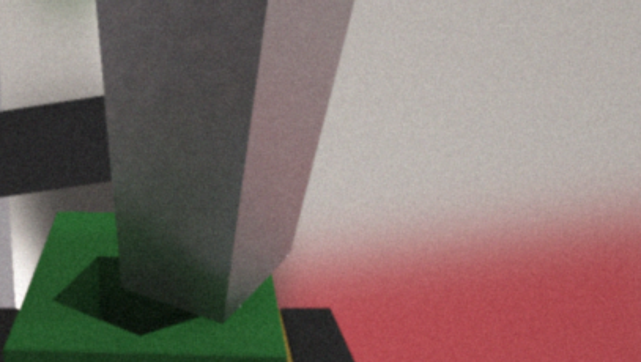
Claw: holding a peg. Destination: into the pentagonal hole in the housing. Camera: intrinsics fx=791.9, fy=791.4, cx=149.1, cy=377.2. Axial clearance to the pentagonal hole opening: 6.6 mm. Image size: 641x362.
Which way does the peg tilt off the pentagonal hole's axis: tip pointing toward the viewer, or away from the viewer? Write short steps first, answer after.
If it were straight, the peg would be seen about 66° from end-on
It's seen about 35° from end-on
Its rear end leans 66 - 35 = 31° toward the viewer, so its tip points away from the viewer
So: Away

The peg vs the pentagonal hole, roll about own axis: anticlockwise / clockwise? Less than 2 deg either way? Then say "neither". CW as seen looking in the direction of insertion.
Anticlockwise
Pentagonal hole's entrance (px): (145, 289)
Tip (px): (199, 247)
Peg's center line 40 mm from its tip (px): (217, 6)
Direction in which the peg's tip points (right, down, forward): [0.02, 0.42, 0.91]
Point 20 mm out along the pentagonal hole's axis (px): (145, 152)
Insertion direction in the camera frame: [0.00, 0.84, 0.55]
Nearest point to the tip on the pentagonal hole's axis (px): (145, 247)
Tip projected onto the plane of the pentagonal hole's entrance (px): (198, 289)
